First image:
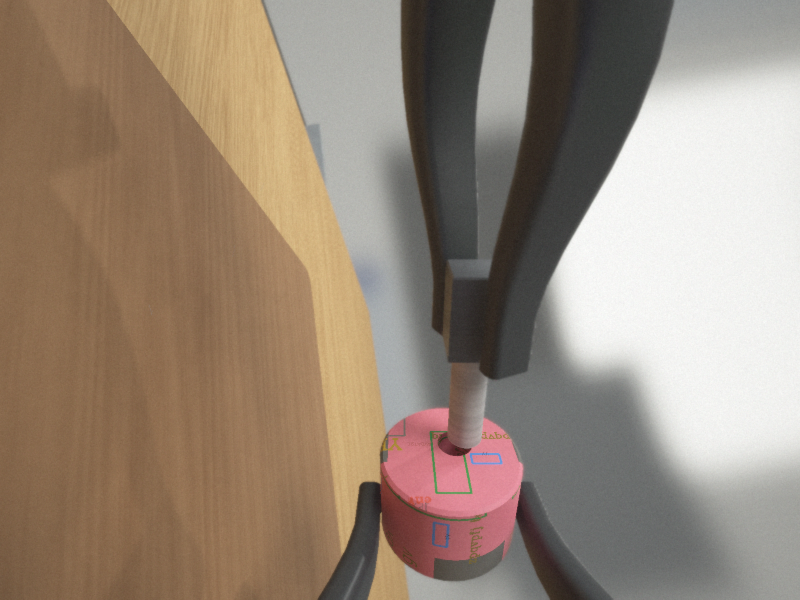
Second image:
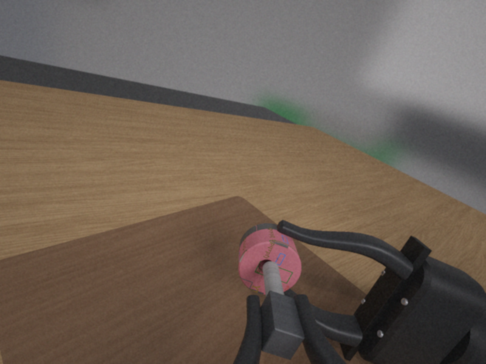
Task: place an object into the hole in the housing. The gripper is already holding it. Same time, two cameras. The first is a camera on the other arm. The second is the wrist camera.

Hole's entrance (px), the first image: (454, 443)
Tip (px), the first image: (464, 435)
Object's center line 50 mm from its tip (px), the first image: (475, 299)
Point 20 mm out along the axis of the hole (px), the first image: (458, 395)
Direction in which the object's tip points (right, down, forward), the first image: [0.00, 0.92, 0.40]
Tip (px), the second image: (270, 268)
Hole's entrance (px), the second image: (266, 266)
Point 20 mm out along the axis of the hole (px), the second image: (268, 285)
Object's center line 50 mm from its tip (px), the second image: (280, 328)
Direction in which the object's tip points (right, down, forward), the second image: [0.00, -0.30, 0.95]
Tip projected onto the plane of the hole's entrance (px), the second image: (269, 264)
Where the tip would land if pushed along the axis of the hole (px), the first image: (463, 446)
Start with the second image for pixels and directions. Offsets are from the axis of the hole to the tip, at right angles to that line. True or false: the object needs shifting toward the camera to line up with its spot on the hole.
False
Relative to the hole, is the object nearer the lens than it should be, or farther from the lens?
Nearer
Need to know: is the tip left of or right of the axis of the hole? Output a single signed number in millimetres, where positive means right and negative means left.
3
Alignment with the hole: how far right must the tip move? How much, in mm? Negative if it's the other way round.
-3
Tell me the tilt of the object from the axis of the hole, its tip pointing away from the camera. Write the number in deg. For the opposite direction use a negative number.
0
